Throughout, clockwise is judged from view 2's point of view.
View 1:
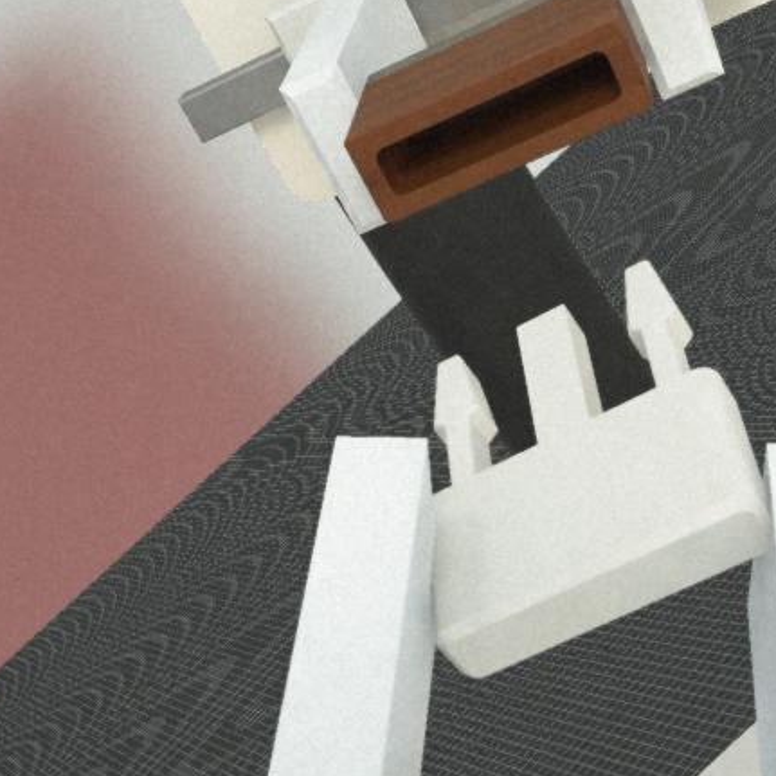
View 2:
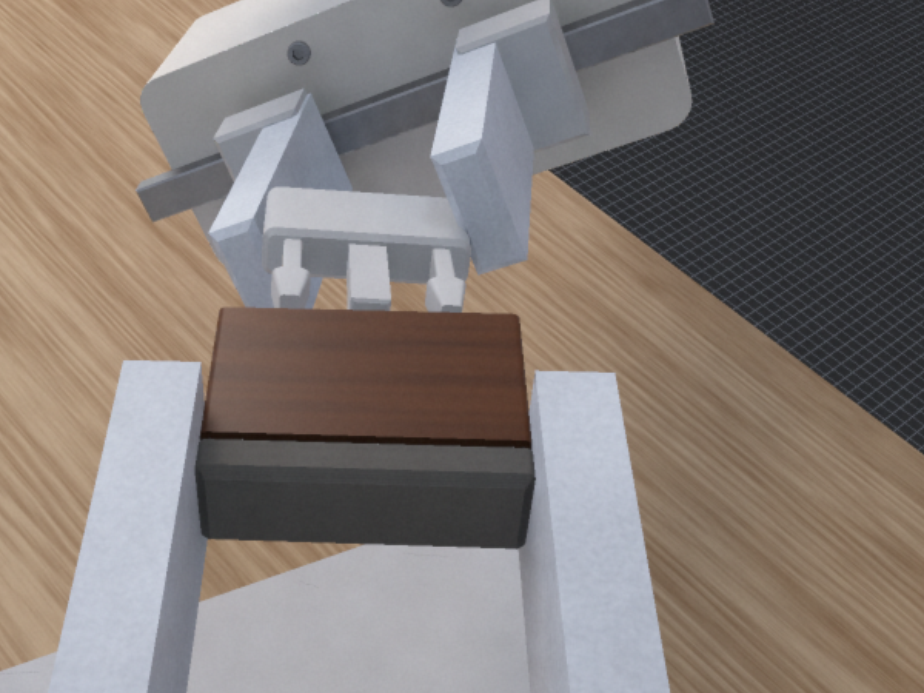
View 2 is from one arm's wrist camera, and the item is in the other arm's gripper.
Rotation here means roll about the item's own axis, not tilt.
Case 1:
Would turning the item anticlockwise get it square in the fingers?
yes
